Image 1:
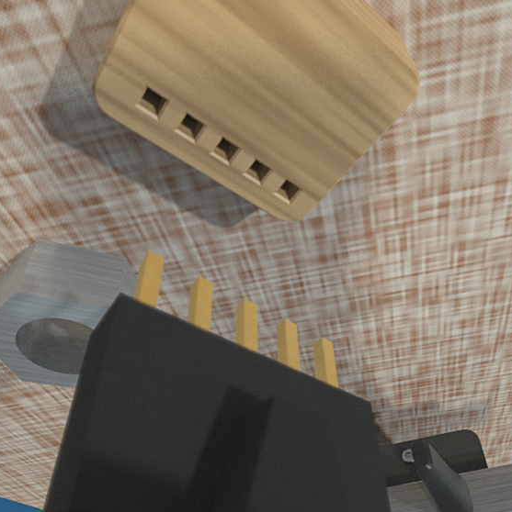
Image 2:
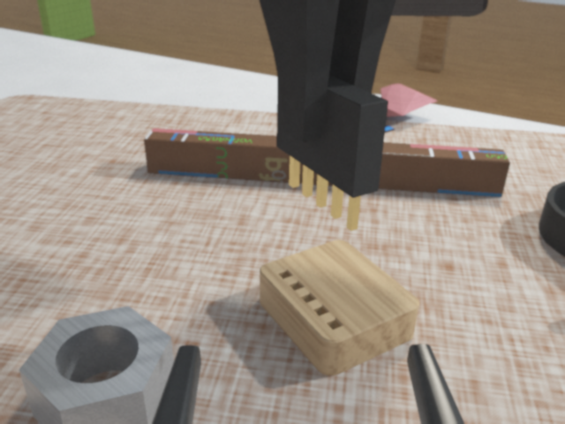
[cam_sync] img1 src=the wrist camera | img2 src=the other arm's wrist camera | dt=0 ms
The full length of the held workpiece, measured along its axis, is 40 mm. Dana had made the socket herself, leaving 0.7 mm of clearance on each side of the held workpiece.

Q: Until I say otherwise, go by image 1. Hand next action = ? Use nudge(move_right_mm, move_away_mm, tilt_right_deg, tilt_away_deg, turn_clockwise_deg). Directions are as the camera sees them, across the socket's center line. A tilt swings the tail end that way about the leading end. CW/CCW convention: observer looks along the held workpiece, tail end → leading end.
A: nudge(-4.1, -2.8, 0, 1, 0)
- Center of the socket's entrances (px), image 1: [225, 151]
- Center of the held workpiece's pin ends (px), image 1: [246, 305]
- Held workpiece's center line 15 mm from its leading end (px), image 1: [246, 381]
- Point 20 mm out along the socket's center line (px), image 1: [223, 210]
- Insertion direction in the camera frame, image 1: [-0.07, -0.78, 0.62]
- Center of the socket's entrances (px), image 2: [307, 297]
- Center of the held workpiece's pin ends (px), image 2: [321, 205]
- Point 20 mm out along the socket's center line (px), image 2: [310, 251]
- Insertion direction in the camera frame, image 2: [-0.02, 0.86, 0.51]
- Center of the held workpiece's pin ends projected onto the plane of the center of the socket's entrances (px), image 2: [315, 305]
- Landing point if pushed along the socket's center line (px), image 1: [245, 165]
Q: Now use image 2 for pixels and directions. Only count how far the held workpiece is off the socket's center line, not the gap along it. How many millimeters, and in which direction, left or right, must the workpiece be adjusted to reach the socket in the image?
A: 2.8 mm, left
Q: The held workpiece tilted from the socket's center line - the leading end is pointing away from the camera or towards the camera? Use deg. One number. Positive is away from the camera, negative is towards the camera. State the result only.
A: -1.4
